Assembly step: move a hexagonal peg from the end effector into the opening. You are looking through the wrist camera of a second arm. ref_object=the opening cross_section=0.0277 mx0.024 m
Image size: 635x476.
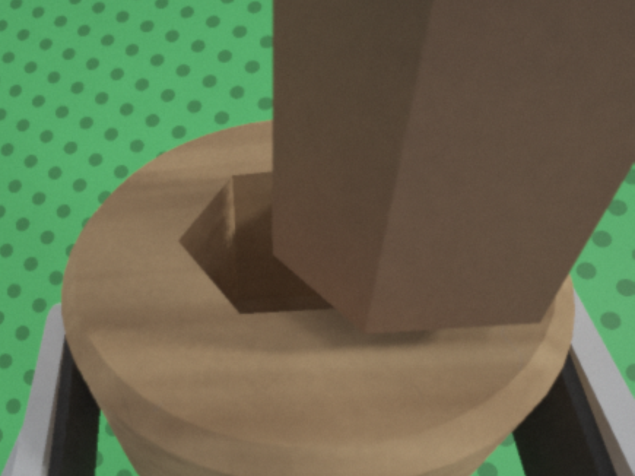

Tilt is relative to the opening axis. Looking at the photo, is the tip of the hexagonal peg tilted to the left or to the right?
To the right.
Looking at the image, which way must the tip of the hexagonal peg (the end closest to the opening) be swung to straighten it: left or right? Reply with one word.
left
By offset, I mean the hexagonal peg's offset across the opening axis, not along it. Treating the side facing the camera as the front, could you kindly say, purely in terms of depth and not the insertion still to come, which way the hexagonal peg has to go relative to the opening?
Toward the back
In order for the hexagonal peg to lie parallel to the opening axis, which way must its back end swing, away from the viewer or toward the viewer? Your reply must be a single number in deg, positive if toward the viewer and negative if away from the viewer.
4
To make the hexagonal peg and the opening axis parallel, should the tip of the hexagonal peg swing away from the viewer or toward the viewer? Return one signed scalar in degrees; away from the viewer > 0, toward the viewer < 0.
4
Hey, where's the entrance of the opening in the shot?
[295, 231]
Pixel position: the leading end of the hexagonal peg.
[409, 247]
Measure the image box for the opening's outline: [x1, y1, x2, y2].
[184, 166, 417, 313]
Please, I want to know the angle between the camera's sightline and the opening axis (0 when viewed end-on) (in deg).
49°
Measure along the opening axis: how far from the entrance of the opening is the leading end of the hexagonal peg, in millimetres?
2.6 mm
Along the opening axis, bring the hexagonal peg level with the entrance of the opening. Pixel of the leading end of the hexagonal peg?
[403, 266]
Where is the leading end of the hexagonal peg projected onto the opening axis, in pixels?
[296, 213]
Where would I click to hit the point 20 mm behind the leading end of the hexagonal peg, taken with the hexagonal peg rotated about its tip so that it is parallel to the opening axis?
[481, 30]
